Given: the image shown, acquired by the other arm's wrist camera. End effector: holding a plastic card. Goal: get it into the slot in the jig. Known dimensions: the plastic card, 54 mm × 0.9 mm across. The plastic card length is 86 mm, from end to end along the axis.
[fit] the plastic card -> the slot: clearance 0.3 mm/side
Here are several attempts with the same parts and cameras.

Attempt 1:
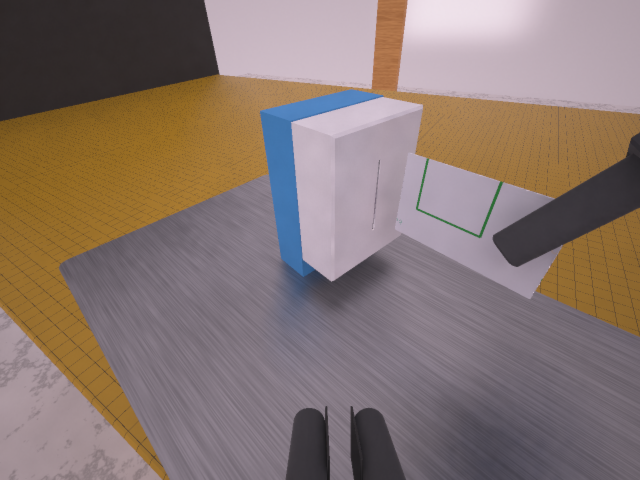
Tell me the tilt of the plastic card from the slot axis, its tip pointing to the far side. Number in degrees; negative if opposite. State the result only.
0
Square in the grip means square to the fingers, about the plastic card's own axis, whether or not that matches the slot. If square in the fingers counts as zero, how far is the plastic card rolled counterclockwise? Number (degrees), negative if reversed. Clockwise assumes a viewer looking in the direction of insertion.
+21
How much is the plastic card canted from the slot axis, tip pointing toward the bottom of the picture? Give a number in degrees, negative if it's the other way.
0
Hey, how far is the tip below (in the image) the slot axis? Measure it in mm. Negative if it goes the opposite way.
-8.8
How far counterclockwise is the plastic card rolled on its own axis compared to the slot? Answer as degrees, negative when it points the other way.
-2
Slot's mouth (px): (376, 197)
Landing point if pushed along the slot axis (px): (377, 184)

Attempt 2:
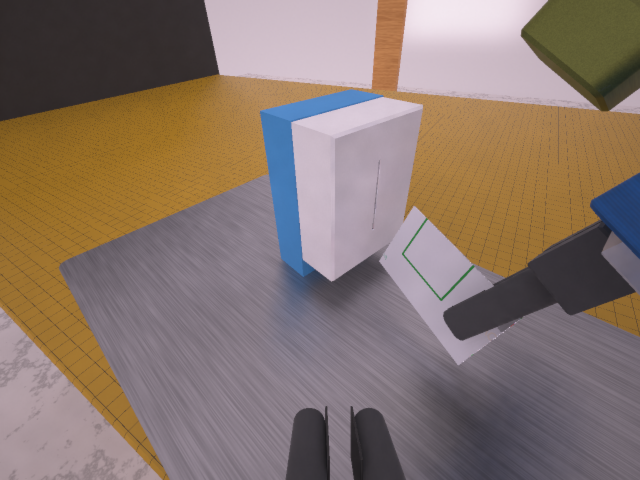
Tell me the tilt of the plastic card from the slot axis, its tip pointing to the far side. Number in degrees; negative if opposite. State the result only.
+4
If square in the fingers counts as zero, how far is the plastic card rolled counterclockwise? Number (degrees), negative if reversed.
+8
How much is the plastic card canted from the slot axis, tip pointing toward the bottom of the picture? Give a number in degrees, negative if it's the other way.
-19
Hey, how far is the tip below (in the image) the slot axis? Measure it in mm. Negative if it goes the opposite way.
+17.6
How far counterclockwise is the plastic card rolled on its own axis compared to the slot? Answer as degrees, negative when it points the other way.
-13
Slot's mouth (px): (376, 197)
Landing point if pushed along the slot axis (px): (374, 224)

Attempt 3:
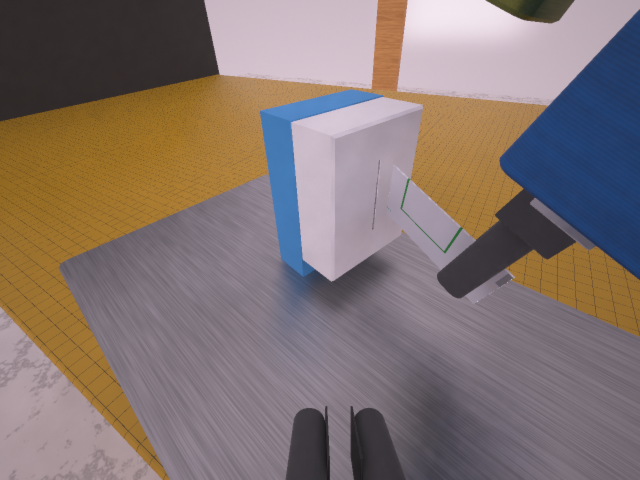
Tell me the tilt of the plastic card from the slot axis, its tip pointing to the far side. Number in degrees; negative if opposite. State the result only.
-7
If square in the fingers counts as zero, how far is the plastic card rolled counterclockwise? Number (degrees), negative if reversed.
+26
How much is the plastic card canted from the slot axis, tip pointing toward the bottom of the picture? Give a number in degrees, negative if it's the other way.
-19
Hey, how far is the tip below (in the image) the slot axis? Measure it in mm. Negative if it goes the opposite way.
-7.6
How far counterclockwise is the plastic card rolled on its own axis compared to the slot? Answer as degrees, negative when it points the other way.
+21
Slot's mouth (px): (376, 197)
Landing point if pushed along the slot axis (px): (380, 187)

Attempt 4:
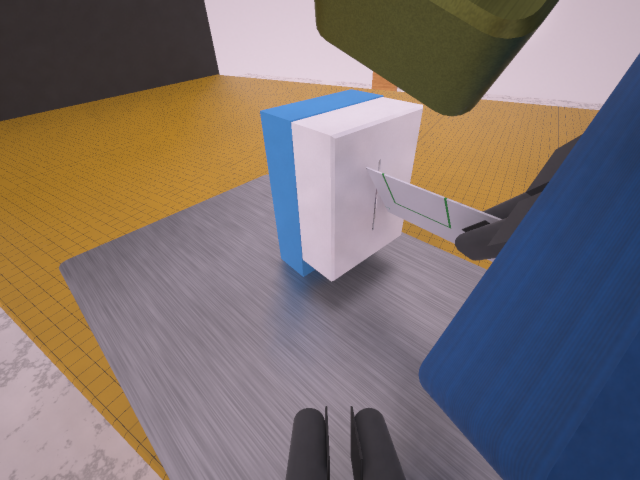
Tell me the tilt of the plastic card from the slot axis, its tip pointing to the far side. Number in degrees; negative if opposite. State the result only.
-1
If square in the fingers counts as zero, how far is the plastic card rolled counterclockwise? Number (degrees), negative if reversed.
0
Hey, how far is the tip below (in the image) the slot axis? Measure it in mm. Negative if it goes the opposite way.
-4.4
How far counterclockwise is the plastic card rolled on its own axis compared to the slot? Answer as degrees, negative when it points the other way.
+33
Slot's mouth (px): (376, 197)
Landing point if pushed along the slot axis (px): (377, 191)

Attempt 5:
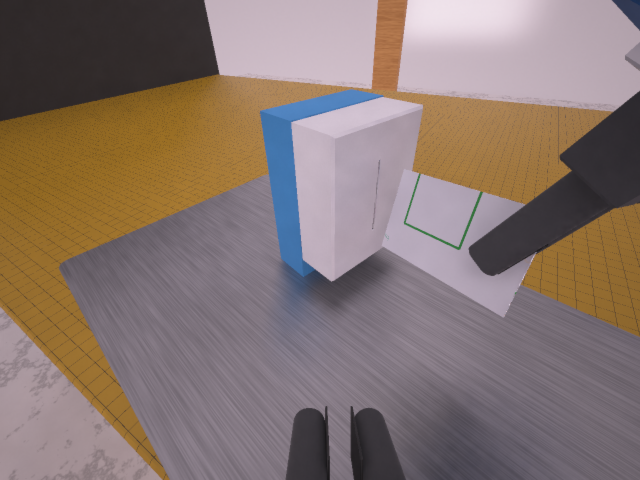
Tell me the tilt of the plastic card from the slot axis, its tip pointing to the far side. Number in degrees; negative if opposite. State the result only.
+11
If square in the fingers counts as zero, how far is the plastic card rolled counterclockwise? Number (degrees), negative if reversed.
-5
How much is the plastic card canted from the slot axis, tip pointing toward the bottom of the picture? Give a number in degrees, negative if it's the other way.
+1
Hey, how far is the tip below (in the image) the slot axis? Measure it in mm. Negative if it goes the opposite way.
+2.3
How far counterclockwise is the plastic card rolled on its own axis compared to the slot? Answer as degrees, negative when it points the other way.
-20
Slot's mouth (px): (376, 197)
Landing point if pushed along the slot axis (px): (375, 201)

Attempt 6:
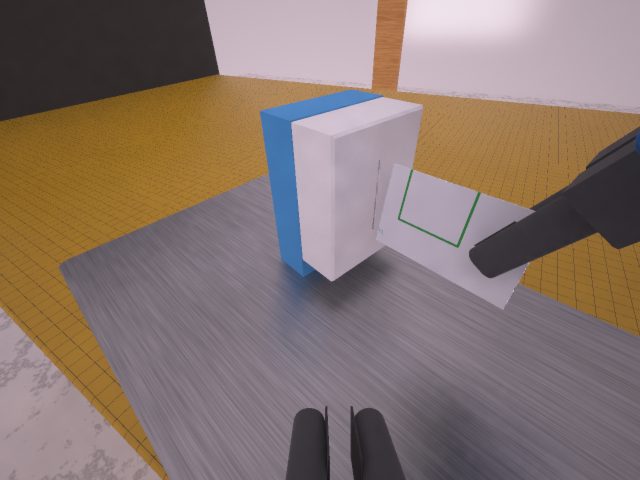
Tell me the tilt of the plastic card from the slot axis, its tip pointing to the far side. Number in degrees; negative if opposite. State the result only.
0
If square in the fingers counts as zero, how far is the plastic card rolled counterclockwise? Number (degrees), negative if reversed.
-11
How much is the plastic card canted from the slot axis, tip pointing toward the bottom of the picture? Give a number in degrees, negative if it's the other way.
+1
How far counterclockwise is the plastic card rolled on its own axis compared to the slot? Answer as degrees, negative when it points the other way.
-11
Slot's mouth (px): (376, 197)
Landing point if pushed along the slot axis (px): (371, 197)

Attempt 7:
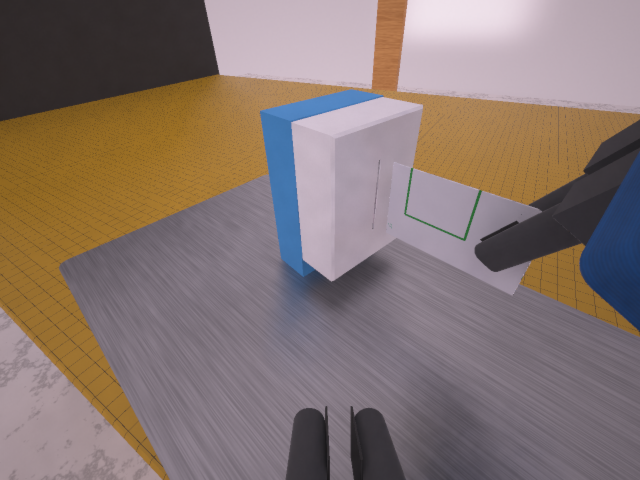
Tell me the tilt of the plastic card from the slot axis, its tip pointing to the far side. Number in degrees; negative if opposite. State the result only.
-2
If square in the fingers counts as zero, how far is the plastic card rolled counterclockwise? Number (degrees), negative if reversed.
-12
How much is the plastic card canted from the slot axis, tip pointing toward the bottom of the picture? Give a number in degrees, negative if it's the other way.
+1
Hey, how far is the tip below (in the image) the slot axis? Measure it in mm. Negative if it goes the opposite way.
-2.2
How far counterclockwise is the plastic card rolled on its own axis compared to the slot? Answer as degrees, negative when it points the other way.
+2
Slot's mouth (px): (376, 197)
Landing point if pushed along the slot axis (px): (376, 194)

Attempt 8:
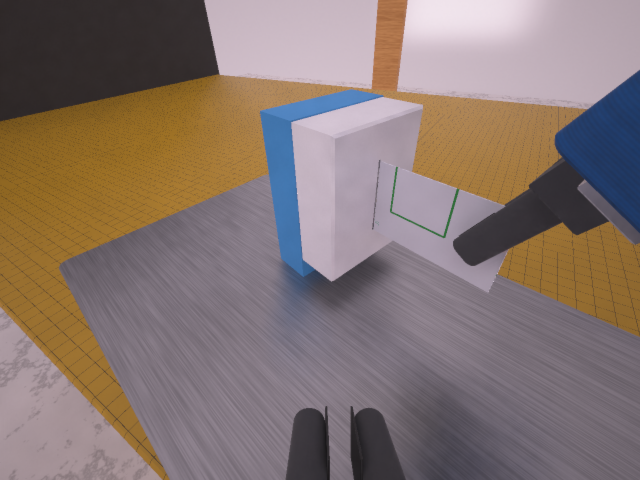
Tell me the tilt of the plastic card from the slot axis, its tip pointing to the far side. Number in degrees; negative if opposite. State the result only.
0
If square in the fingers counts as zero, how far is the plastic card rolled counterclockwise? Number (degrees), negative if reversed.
0
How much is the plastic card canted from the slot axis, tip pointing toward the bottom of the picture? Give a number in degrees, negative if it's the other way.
0
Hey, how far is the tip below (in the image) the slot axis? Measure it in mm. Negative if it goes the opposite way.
0.0
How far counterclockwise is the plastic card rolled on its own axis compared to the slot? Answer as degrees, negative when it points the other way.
0
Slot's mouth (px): (376, 197)
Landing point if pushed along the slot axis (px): (376, 197)
